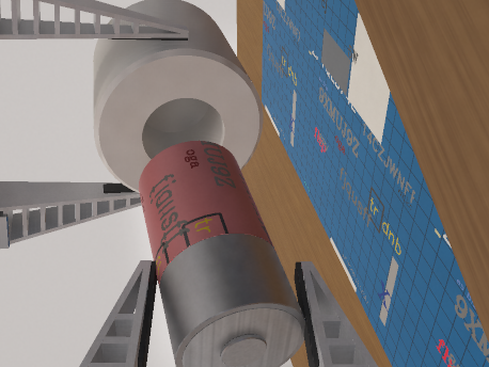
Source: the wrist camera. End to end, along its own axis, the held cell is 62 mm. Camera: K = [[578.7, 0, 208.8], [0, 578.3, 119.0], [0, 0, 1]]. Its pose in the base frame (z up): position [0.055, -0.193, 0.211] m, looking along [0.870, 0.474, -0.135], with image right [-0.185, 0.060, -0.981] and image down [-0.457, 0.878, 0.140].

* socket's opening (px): x=183, y=135
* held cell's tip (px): x=189, y=180
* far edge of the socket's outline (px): x=193, y=169
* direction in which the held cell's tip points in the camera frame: [-0.24, -0.58, 0.78]
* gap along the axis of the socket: 58.6 mm
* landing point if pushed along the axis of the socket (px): x=168, y=101

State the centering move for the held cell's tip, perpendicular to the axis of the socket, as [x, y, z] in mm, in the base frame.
[0.0, 16.8, -5.1]

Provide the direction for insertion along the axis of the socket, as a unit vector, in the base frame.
[1.00, 0.00, -0.01]

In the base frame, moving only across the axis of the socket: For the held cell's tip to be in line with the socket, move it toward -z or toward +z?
-z

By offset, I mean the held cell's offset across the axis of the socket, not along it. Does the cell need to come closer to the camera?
No.

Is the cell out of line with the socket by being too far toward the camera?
Yes

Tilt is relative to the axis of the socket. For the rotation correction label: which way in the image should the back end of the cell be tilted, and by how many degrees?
Left, 2°

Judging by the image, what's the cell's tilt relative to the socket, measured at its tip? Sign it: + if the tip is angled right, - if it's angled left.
-2°

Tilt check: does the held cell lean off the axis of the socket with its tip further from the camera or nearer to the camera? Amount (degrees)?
nearer, 9°
